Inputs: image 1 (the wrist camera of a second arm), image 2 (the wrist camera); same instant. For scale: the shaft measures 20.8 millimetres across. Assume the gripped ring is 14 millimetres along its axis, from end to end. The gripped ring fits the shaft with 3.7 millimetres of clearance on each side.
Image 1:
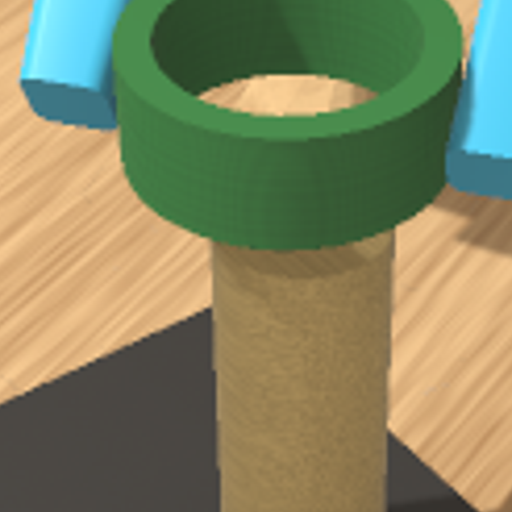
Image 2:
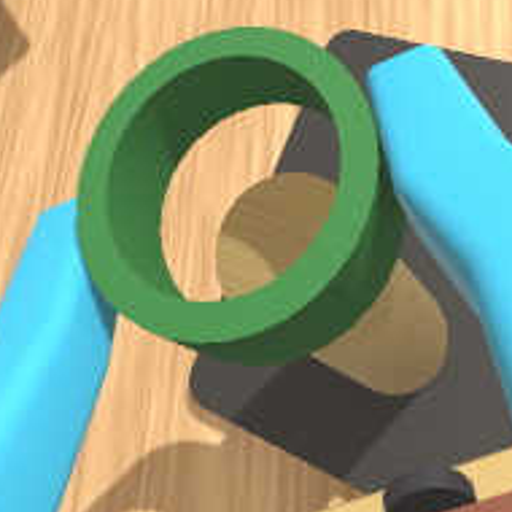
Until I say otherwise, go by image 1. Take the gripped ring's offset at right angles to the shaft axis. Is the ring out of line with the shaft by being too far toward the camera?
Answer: Yes
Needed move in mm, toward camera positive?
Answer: -1.2 mm
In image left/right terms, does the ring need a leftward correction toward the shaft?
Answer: No
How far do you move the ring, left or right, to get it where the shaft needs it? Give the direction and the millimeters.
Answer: 1.5 mm right
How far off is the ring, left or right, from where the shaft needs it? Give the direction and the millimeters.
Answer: 1.5 mm left
